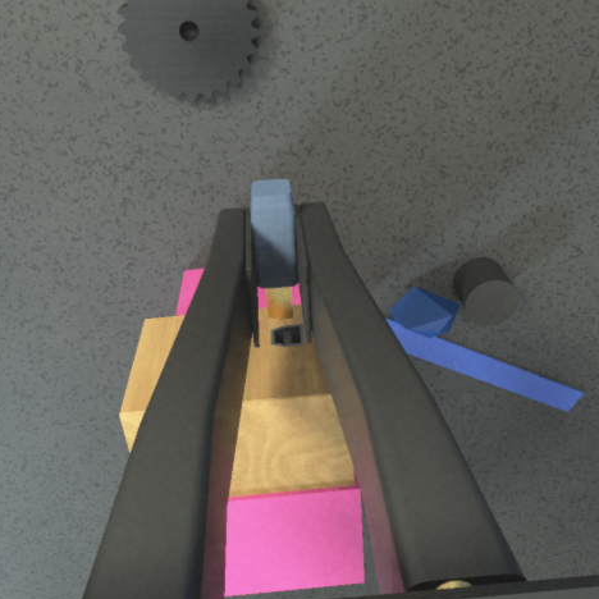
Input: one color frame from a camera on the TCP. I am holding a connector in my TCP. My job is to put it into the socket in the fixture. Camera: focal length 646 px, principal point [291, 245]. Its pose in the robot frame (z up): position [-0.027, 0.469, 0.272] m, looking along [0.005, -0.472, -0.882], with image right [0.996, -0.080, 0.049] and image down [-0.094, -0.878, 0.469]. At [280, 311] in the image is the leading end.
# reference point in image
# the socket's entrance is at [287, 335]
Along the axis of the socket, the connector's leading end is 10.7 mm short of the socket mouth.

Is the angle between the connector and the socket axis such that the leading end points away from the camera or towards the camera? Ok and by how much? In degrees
2° away

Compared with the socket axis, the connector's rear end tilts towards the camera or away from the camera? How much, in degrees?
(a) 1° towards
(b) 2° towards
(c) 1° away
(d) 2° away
b

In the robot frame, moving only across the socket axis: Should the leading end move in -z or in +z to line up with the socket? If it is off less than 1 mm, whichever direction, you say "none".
-z

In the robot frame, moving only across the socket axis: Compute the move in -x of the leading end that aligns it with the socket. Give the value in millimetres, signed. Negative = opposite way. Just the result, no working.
-1.3

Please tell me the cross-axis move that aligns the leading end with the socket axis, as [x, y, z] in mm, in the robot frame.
[1.3, 0.0, -2.4]

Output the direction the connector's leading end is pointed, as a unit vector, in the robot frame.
[-0.02, -1.00, -0.03]

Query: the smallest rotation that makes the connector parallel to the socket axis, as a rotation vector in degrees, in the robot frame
[-2, 0, 1]

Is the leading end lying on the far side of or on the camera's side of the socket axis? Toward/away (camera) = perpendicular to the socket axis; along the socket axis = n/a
camera's side

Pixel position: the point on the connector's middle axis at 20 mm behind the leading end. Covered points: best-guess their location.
[275, 253]

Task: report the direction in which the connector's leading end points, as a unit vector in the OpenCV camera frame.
[0.05, 0.87, 0.50]

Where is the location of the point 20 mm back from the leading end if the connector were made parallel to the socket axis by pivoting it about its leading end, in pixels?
[274, 252]

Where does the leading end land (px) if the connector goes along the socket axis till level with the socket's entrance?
[283, 340]
